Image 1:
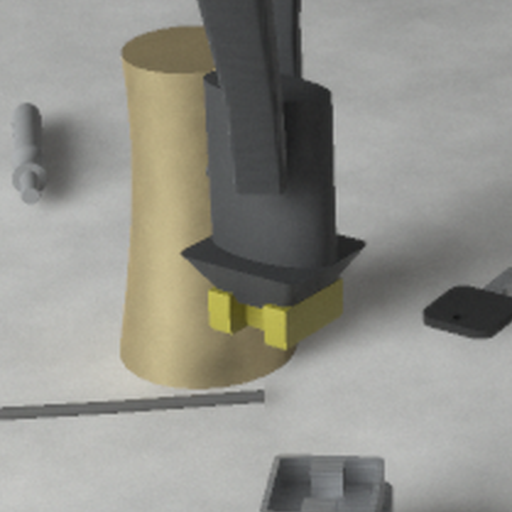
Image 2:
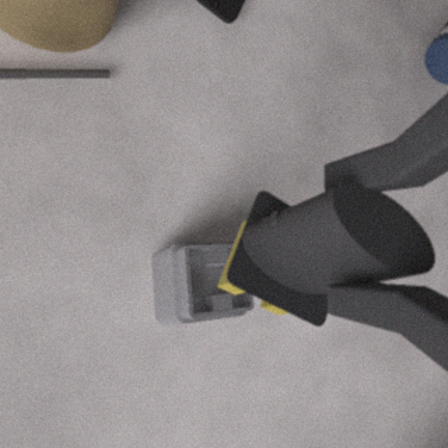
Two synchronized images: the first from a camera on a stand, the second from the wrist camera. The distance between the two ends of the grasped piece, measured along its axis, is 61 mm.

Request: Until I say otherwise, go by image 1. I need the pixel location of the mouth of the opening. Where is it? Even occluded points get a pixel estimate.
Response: [323, 485]
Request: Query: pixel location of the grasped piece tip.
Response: [277, 323]
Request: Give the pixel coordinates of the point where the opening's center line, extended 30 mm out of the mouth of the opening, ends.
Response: [318, 382]
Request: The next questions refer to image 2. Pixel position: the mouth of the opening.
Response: [220, 279]
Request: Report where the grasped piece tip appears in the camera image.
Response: [258, 269]
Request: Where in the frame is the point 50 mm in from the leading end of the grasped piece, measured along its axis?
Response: [357, 239]
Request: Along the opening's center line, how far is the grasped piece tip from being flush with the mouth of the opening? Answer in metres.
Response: 0.0464 m
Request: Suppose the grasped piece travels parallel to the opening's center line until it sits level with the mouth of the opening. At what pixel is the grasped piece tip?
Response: [198, 281]
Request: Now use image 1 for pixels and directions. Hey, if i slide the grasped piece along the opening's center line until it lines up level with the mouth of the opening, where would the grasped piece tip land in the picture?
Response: [285, 484]
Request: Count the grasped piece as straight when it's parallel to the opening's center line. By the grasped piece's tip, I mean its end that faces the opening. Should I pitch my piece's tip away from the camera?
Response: Yes.
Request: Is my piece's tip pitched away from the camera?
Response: No.
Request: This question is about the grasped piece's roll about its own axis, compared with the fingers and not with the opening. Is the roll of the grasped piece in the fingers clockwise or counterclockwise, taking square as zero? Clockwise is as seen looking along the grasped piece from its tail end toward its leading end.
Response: Clockwise
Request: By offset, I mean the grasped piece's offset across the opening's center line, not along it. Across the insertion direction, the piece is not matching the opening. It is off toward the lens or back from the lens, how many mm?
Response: Back from the lens, 1.4 mm.
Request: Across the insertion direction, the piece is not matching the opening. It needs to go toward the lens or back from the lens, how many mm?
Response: Toward the lens, 1.4 mm.
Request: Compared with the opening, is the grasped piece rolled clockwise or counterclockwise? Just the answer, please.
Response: Clockwise
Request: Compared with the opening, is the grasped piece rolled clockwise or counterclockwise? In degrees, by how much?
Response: Clockwise, 29°
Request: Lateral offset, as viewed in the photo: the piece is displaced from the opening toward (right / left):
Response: Left
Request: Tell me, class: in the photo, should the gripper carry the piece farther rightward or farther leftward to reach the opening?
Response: It should carry it farther rightward.
